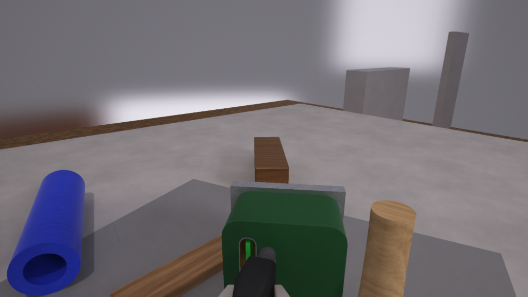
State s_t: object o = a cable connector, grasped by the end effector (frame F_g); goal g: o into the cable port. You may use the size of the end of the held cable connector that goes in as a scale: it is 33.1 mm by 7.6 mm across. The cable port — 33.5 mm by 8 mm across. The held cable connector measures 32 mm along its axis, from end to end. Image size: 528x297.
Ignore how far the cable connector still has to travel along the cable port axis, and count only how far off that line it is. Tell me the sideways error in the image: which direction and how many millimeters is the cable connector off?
Right, 10.8 mm
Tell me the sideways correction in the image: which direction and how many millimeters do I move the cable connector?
Left, 10.8 mm
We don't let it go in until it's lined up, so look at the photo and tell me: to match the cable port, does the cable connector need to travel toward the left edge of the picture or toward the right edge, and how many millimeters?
Toward the left edge, 10.8 mm
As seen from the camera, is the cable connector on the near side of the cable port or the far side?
near
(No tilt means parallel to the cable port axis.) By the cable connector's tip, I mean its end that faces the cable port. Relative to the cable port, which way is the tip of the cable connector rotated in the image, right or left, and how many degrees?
Right, 10 degrees
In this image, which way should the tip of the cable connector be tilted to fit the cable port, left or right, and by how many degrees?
Left, 10 degrees
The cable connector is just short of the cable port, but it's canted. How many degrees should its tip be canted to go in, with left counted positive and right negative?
+10°
